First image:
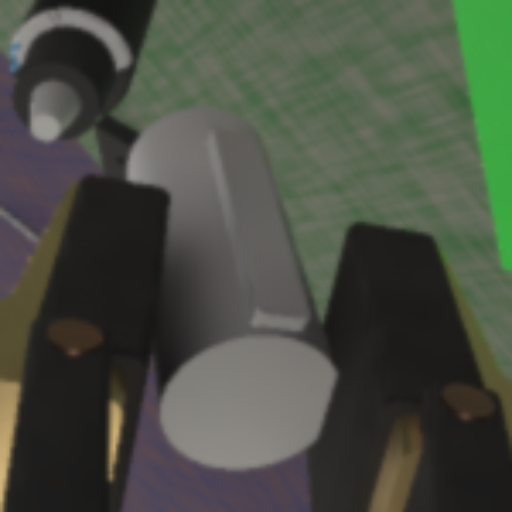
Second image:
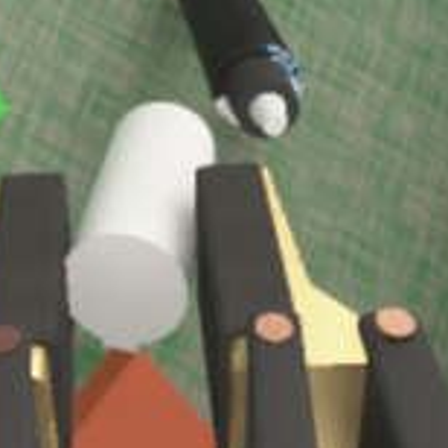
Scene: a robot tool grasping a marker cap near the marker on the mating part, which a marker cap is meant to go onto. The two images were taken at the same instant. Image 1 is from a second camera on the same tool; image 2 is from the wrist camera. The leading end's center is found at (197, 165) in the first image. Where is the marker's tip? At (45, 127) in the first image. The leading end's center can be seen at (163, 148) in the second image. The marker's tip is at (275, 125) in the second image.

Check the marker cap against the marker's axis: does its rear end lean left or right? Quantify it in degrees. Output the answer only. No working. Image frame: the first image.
right, 13 degrees

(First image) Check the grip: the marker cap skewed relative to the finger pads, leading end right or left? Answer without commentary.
left
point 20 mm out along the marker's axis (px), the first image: (11, 207)
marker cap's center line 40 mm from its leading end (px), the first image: (242, 367)
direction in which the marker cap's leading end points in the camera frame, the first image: [-0.15, -0.53, 0.83]
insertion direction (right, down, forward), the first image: [0.07, -0.51, 0.86]
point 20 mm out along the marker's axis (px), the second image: (297, 174)
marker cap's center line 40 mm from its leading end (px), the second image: (129, 268)
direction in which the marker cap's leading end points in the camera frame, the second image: [0.18, -0.36, 0.91]
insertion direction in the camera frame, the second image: [-0.04, -0.35, 0.94]
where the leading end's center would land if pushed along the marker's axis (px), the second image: (161, 139)
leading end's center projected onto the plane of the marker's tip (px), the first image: (200, 151)
